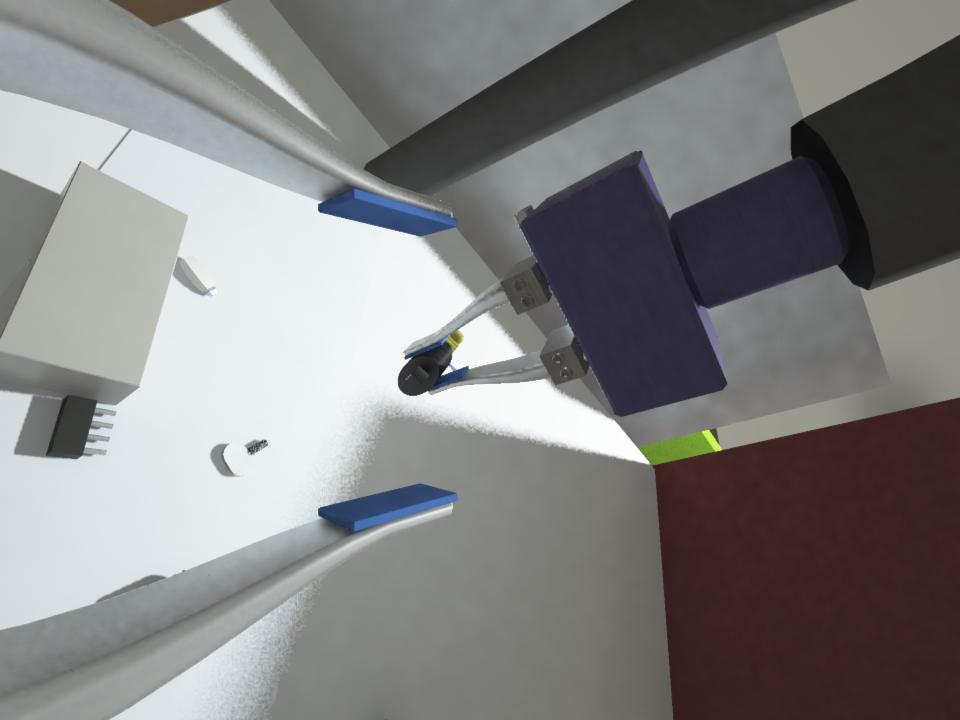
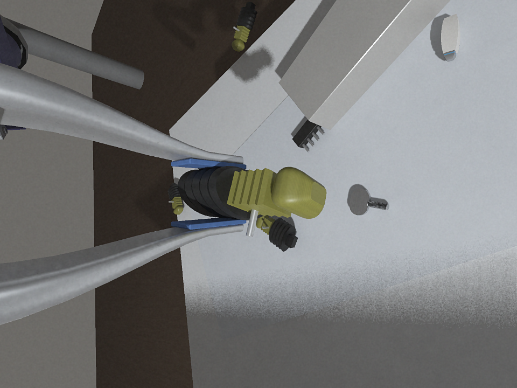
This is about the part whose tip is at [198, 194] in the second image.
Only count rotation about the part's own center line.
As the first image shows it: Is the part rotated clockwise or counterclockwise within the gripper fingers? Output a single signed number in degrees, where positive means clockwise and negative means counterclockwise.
-17.7
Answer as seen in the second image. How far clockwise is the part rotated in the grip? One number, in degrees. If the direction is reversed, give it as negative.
17.7
